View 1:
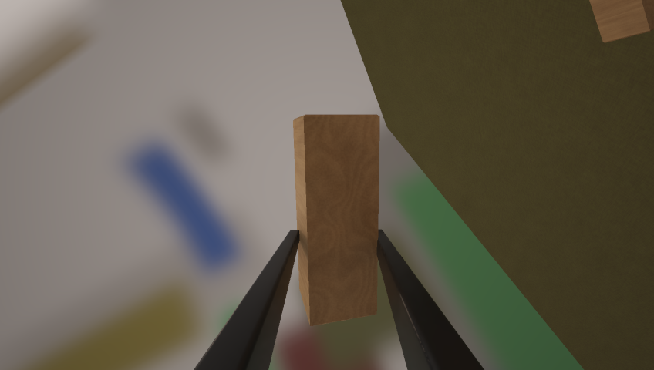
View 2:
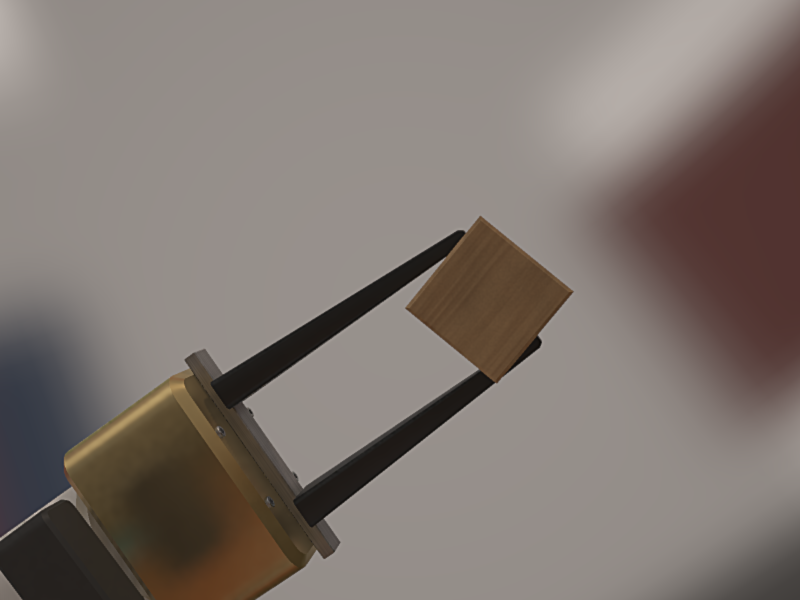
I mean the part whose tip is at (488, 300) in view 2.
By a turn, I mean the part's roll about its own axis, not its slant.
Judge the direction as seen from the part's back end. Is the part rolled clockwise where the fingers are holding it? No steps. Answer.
Yes
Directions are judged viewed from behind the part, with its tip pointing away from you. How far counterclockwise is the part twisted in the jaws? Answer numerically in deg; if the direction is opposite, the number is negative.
-15.6
